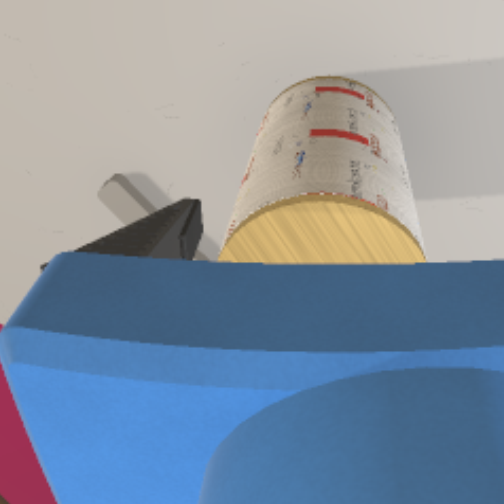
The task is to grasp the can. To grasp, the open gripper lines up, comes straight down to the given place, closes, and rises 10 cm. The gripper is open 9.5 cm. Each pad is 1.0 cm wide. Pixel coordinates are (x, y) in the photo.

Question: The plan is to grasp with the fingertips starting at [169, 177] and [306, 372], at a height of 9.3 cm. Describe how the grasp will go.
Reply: It slips out as the fingers close.
